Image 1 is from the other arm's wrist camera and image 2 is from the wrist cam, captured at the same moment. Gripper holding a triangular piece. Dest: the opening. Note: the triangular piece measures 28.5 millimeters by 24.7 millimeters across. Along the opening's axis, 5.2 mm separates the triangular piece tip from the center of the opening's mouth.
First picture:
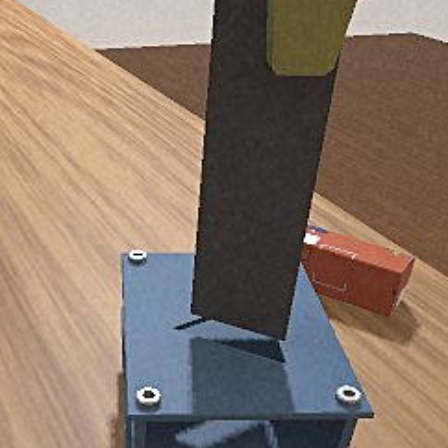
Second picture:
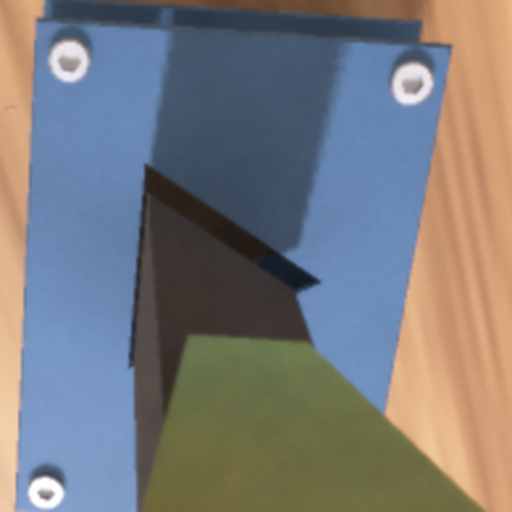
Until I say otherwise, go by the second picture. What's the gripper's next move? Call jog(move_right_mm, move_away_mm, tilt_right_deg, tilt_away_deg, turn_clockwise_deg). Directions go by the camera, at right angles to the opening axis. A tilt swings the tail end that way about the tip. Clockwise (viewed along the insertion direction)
jog(1.3, 0.4, 0, 0, 0)
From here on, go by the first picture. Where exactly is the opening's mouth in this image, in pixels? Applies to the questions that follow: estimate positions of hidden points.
(240, 327)
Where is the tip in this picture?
(246, 313)
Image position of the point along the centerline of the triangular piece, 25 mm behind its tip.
(257, 234)
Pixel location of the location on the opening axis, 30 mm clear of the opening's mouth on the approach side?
(253, 234)
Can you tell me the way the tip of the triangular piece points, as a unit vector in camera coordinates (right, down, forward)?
[-0.04, 0.78, 0.62]
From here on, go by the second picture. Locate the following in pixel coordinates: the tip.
(191, 283)
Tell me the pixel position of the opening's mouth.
(198, 273)
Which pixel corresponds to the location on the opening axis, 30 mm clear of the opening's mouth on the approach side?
(208, 344)
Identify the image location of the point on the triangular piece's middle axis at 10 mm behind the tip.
(195, 306)
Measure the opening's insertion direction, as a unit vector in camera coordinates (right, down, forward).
[0.04, -0.45, 0.89]
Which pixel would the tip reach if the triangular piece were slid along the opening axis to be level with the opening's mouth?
(190, 273)
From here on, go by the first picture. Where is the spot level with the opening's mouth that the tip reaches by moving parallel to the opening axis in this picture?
(244, 328)
